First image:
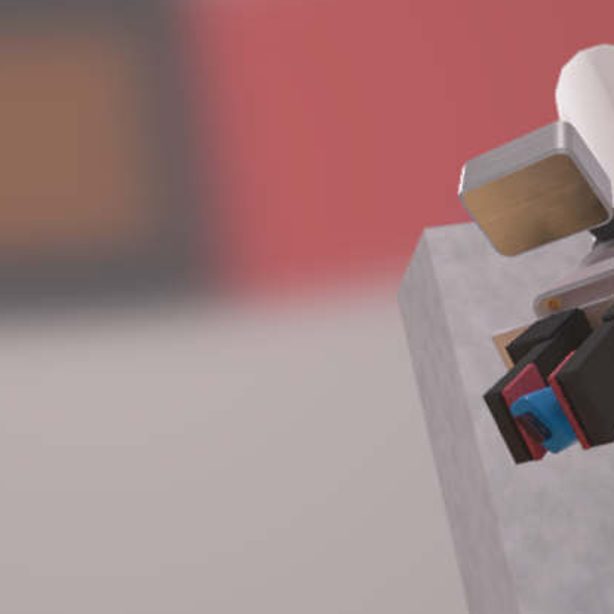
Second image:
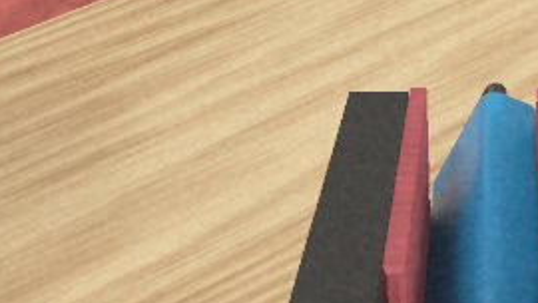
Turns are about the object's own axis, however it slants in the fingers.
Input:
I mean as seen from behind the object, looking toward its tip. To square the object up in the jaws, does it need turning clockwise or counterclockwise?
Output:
Counterclockwise
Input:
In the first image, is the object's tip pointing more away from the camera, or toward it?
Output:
Toward
